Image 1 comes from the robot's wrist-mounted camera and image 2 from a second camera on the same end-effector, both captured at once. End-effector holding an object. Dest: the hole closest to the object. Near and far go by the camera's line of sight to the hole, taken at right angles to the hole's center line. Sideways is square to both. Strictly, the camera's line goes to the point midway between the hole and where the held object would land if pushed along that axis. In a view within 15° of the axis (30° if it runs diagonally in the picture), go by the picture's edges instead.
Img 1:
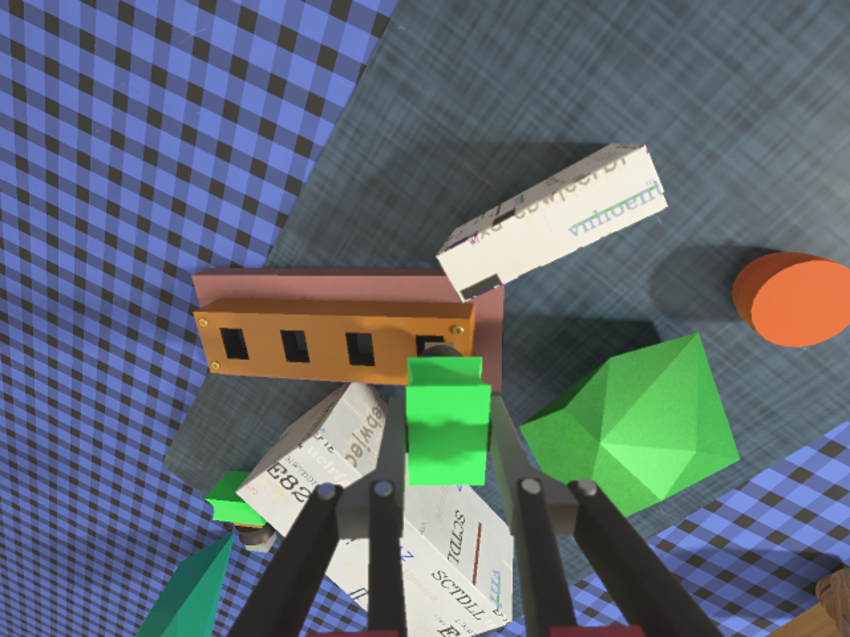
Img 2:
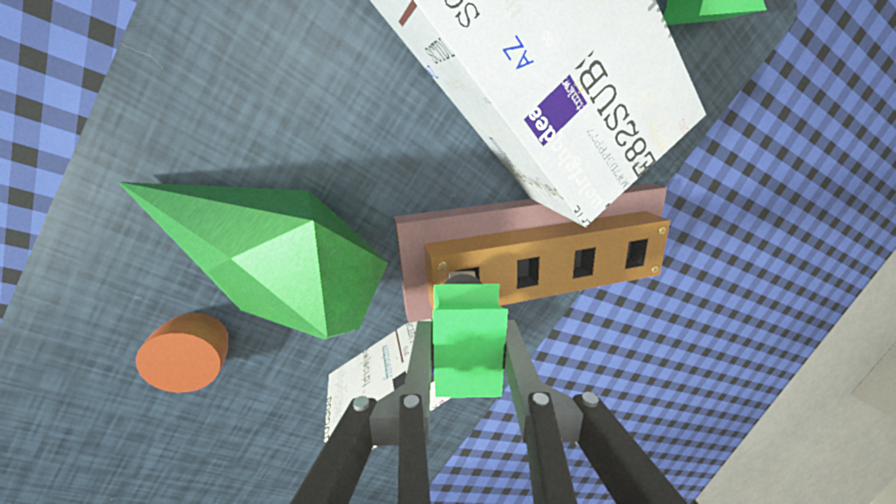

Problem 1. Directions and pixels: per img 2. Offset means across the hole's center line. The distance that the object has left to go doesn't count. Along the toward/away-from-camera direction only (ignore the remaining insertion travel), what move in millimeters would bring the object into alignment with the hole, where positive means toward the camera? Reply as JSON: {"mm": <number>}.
{"mm": -3.1}

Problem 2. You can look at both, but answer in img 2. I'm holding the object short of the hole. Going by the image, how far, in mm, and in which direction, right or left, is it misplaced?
3.8 mm, left

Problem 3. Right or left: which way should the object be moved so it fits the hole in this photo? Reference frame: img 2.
right

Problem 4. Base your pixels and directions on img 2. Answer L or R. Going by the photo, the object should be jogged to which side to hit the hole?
R

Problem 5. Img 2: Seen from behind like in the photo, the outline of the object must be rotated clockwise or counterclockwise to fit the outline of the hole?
counterclockwise

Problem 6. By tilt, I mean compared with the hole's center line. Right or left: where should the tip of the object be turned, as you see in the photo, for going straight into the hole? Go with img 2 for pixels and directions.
left

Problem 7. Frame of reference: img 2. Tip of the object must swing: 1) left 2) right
1
